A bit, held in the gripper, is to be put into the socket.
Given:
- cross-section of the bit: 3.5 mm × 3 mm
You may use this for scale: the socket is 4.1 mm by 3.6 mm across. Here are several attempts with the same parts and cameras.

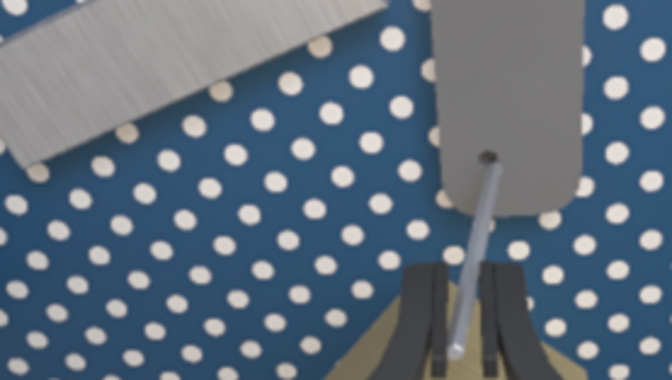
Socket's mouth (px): (488, 159)

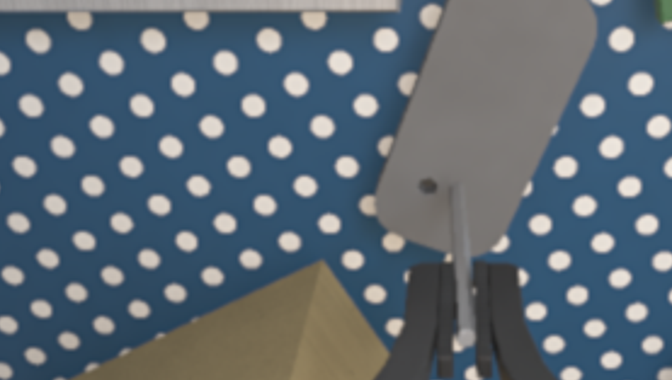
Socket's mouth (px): (427, 187)

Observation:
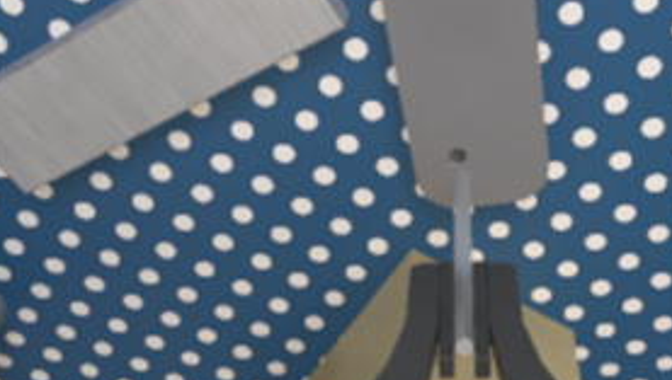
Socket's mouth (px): (457, 157)

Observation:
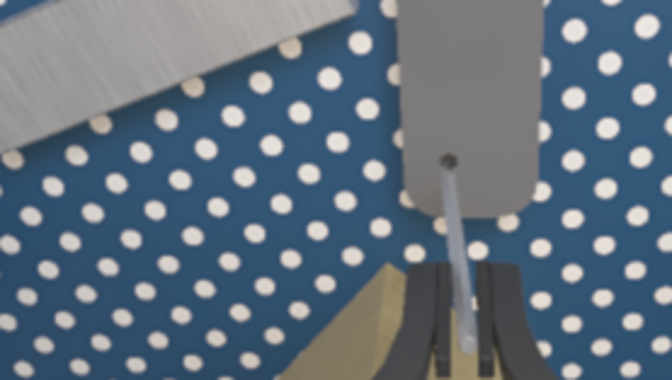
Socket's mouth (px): (448, 162)

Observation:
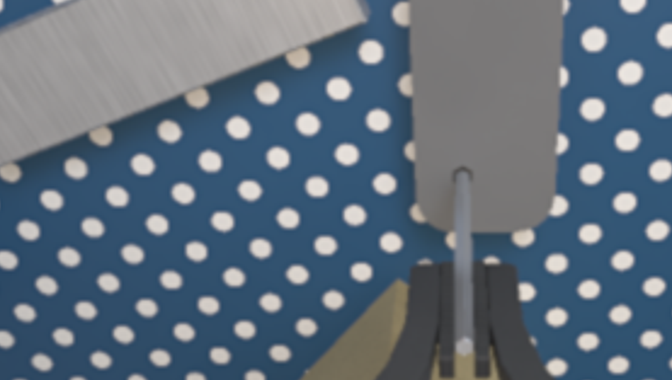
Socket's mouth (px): (462, 176)

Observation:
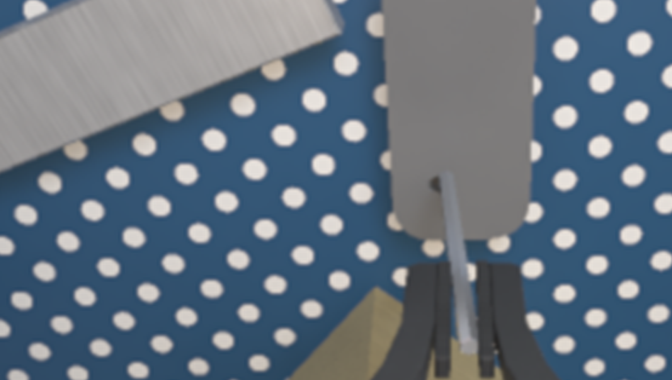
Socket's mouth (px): (438, 185)

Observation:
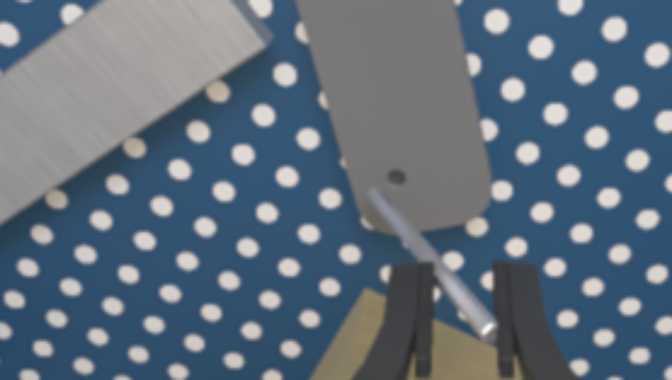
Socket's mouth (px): (396, 178)

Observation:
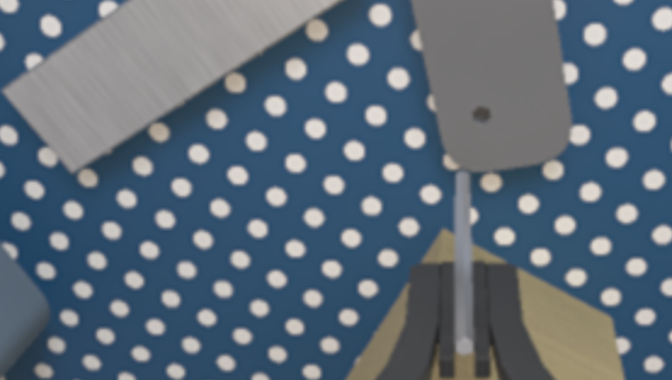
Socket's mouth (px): (481, 116)
